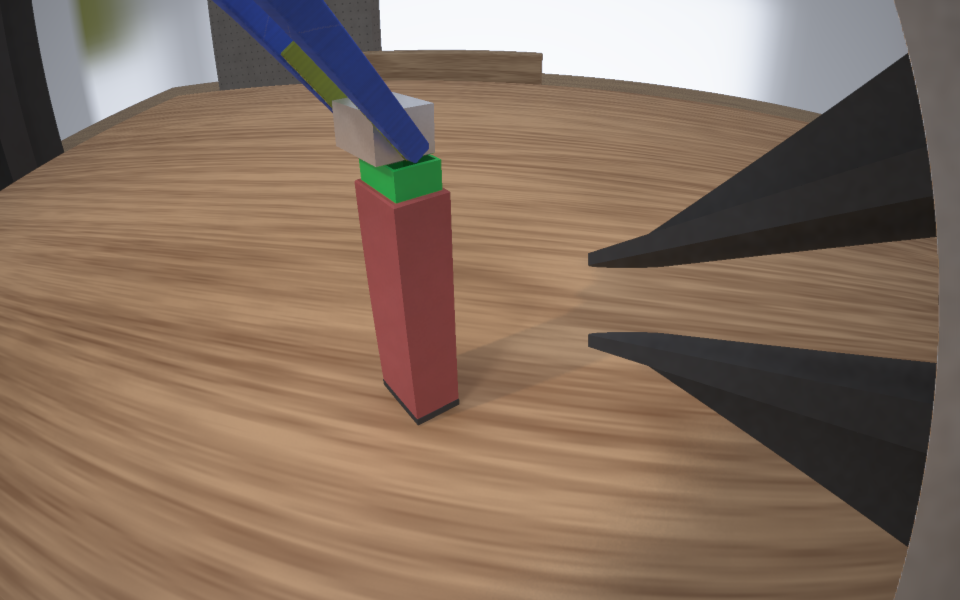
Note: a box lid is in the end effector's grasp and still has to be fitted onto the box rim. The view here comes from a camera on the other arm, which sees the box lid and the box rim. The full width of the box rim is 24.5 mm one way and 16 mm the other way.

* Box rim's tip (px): (397, 154)
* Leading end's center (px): (383, 149)
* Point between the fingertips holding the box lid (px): (388, 138)
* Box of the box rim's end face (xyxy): [357, 140, 441, 172]
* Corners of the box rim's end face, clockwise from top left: (357, 151), (401, 140), (441, 159), (393, 172)
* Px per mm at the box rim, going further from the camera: 1.1
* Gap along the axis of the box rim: 1.4 mm
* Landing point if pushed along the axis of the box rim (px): (383, 153)
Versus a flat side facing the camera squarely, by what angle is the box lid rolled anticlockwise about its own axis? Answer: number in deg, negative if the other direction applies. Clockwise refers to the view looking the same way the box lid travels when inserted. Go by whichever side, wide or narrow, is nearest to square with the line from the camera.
27
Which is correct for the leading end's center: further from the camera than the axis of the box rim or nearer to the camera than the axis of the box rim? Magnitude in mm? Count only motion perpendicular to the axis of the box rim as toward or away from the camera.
2.4 mm further
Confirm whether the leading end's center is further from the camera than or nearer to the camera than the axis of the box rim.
Further
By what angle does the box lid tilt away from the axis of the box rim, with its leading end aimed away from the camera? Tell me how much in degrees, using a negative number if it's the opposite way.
-1
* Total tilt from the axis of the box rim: 2°
